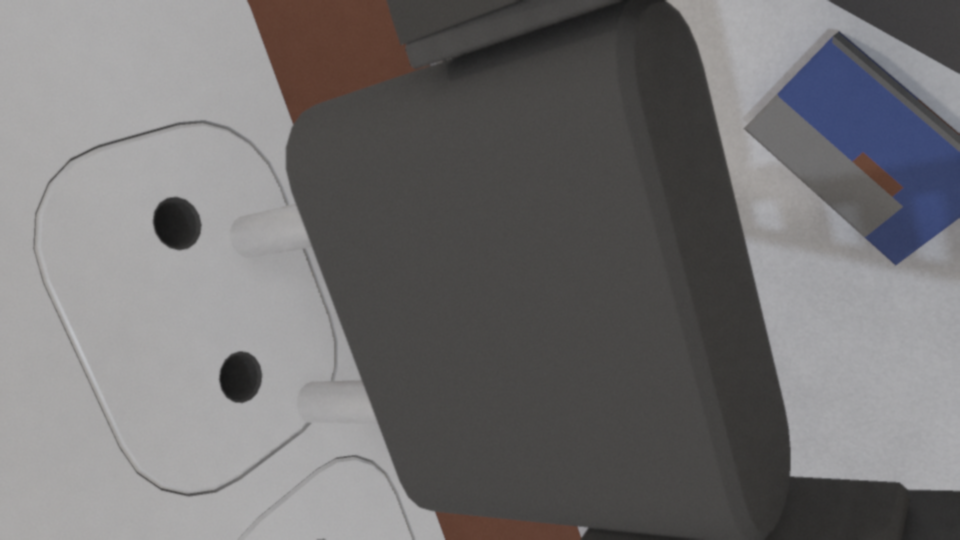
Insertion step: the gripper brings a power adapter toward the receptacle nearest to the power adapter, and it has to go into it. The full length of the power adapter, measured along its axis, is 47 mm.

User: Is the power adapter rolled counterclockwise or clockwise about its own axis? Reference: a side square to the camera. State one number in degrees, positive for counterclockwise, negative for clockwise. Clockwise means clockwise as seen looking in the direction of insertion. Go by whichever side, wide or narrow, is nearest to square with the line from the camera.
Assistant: 20
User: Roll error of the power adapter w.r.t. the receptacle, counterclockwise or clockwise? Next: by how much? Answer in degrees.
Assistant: 0°
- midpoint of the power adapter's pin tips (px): (278, 322)
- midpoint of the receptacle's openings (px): (210, 302)
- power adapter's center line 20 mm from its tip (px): (422, 307)
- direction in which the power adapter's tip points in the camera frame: [-0.79, 0.11, 0.60]
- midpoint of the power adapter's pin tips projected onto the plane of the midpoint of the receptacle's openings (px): (215, 328)
